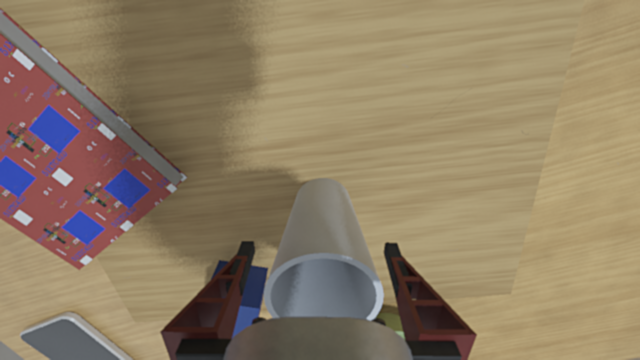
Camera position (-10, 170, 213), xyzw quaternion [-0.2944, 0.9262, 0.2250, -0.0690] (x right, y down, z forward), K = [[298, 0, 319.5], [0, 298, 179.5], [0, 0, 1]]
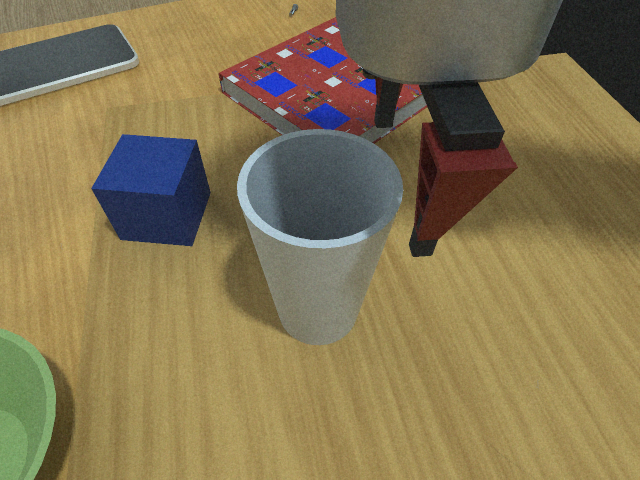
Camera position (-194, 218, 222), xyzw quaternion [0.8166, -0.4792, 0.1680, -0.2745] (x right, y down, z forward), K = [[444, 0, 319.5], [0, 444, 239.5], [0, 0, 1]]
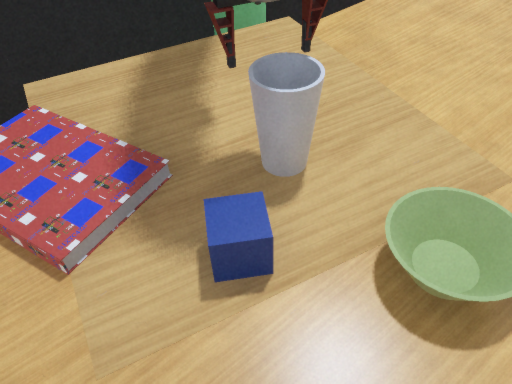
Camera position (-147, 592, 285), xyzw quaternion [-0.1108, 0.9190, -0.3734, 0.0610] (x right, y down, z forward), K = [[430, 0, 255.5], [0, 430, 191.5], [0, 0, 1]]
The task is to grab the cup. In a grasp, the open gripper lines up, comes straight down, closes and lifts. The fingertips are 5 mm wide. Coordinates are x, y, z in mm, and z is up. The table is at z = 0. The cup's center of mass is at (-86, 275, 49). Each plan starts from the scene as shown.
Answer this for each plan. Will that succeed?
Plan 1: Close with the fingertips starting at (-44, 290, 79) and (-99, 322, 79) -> No
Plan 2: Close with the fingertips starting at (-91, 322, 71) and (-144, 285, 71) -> No
